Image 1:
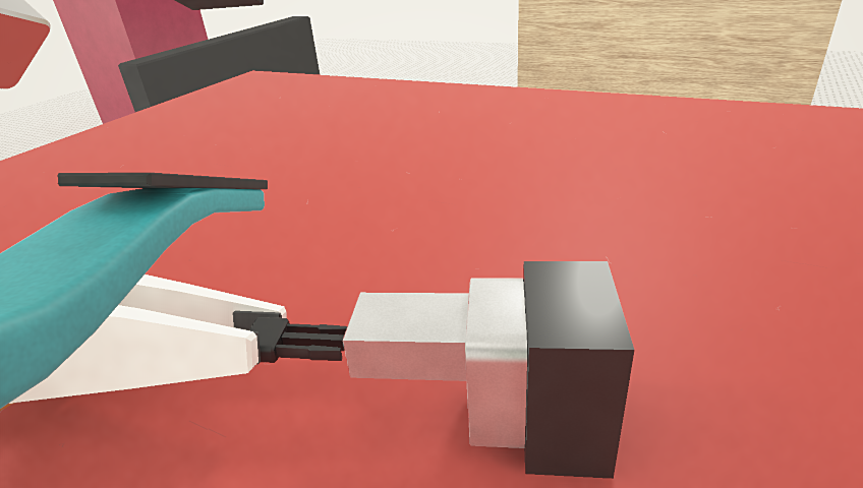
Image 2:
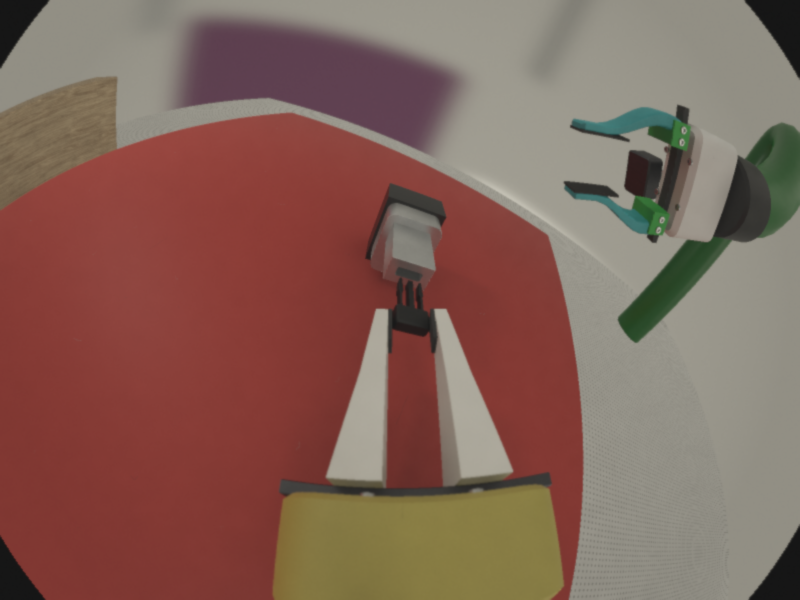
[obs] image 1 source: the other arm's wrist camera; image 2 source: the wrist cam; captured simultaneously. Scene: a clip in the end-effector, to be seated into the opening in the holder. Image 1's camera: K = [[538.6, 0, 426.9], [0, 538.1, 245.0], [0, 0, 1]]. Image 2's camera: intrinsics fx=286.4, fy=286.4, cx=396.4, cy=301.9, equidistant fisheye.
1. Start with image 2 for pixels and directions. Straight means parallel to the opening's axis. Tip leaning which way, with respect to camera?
Away from the camera.
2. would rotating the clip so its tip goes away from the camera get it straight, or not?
no
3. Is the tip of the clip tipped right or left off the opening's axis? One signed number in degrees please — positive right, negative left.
-0.9
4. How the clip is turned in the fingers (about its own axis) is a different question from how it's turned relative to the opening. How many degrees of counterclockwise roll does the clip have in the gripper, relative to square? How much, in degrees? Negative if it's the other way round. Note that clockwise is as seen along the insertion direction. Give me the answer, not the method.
-19.7
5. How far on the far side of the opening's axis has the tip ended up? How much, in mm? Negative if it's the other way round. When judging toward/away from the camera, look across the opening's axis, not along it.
4.2
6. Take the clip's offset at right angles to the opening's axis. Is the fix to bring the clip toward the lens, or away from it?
Toward the lens, 4.2 mm.
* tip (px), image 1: [345, 343]
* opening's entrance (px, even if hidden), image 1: [354, 333]
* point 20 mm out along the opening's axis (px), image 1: [307, 332]
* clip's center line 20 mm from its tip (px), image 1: [297, 340]
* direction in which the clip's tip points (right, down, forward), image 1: [0.99, 0.03, -0.12]
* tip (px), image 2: [409, 283]
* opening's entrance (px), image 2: [408, 274]
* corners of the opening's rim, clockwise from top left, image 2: [398, 266], [423, 274], [419, 282], [394, 274]
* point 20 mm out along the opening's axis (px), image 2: [409, 295]
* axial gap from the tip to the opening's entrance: 4.3 mm
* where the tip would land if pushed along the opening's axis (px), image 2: [408, 279]
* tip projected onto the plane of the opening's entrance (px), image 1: [355, 343]
